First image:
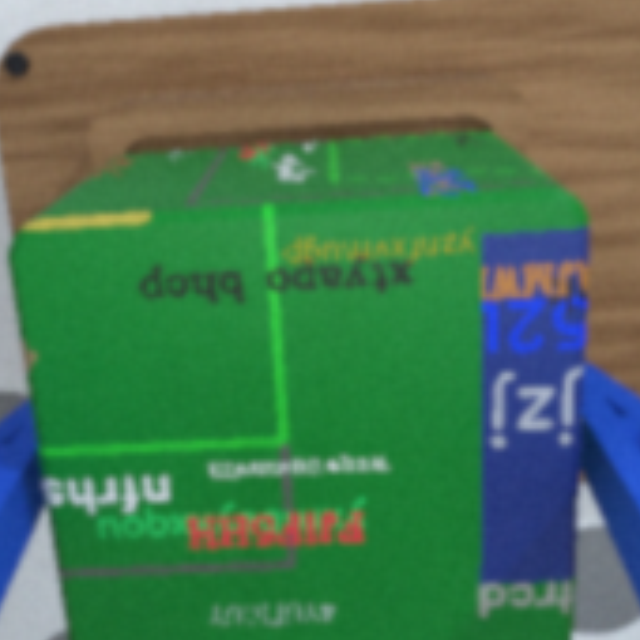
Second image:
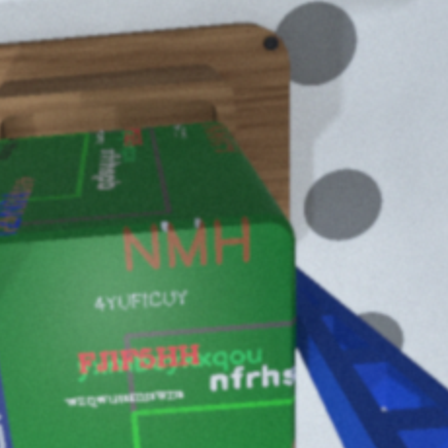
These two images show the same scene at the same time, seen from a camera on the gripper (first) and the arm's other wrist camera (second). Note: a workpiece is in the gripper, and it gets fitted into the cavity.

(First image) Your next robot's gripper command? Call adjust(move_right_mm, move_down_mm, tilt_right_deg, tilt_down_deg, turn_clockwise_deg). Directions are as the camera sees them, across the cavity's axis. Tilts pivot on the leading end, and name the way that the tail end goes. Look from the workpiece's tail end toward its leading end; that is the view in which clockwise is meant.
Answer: adjust(0.3, 0.1, 0, 0, 0)
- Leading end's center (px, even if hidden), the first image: [311, 340]
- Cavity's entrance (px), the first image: [314, 309]
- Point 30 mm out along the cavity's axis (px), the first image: [313, 370]
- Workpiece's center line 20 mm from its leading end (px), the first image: [310, 387]
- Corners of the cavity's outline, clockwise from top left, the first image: [118, 138], [496, 112], [493, 465], [158, 479]
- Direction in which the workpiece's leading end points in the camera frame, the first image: [0.05, -0.38, 0.92]
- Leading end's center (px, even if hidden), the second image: [116, 240]
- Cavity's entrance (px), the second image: [115, 208]
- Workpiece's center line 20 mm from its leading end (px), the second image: [117, 288]
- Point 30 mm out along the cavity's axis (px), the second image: [115, 269]
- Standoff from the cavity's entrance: 17 mm
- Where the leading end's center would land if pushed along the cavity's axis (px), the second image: [116, 208]
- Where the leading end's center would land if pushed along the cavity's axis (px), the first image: [312, 308]
